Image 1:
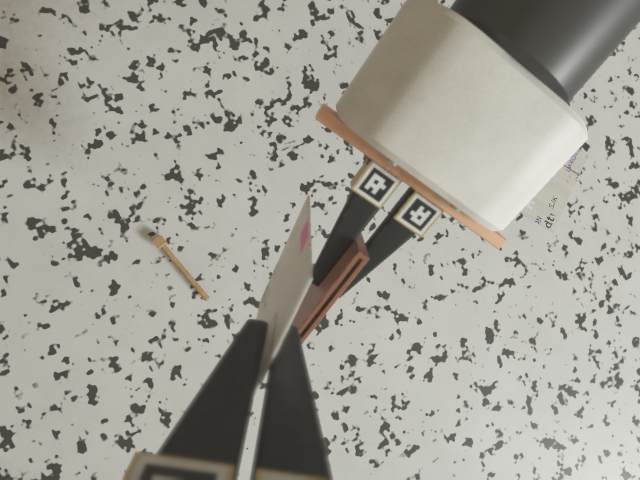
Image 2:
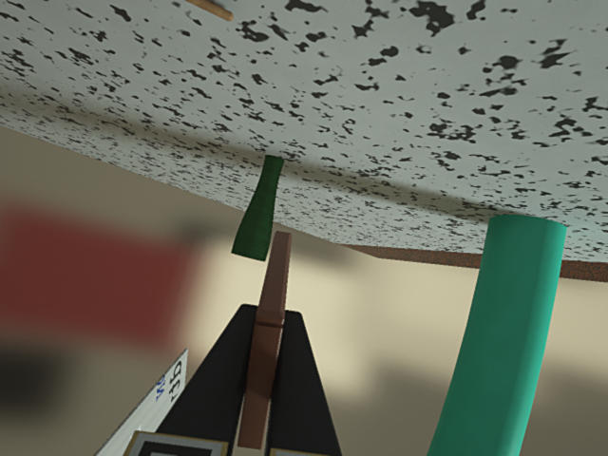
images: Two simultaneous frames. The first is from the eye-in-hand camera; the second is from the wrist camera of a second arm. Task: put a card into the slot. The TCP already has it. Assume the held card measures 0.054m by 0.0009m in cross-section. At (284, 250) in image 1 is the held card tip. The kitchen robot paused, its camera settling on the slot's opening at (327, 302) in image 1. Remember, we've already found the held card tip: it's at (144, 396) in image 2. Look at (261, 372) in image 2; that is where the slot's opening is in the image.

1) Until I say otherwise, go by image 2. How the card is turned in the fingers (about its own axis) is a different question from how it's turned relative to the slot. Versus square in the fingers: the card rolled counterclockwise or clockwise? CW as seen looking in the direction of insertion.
clockwise
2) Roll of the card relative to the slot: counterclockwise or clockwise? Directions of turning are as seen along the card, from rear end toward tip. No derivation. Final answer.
counterclockwise
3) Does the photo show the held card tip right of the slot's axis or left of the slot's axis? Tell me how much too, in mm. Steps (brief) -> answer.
Tip at (144, 396), slot at (261, 372)
Gap along the axis ≈ 4.1 mm
Pushed straight in, it lands at (145, 385)
Its miss has a component of 113.6 px left
Scale that way ≈ 3.36 px/mm
Offset = 113.6 / 3.36 = 33.8 mm
Answer: left, 33.8 mm
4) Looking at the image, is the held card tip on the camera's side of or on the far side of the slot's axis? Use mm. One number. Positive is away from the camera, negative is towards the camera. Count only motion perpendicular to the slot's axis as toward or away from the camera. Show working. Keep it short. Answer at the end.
Image 2: tip at (144, 396), slot at (261, 372)
Image 1: tip at (284, 250), slot at (327, 302)
Let g be the gap along the axis, d the offset away from image 2's camera, and s the offset to the right in image 2
s ≈ -33.8 mm
In image 2 it looks 10.9 mm out along the axis: 0.79 g - 0.61 d - 0.1 s = 10.9
In image 1 it looks -23.9 mm out along the axis: 0.48 g + 0.61 d + 0.63 s = -23.9
Solving: g = 3.9 mm, d = -7.3 mm
Answer: -7.3
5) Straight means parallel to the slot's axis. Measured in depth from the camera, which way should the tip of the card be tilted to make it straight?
Toward the camera
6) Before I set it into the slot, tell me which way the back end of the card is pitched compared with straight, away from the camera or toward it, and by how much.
Toward the camera by 2°
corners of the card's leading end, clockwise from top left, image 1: (306, 197), (308, 198), (263, 298), (261, 297)
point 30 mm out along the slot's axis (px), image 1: (328, 338)
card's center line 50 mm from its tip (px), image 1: (276, 302)
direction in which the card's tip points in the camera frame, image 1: [-0.03, -0.32, 0.95]
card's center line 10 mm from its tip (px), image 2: (143, 425)
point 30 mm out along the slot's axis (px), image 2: (249, 445)
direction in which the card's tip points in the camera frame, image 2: [0.16, -0.95, -0.26]
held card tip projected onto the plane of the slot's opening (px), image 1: (284, 246)
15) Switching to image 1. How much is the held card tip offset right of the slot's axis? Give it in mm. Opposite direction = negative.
-21.1
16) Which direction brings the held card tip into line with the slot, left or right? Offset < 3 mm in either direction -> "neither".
right
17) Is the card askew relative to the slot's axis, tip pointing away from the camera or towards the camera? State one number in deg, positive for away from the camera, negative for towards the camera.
2
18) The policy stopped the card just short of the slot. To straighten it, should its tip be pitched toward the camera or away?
Its tip should be pitched toward the camera.
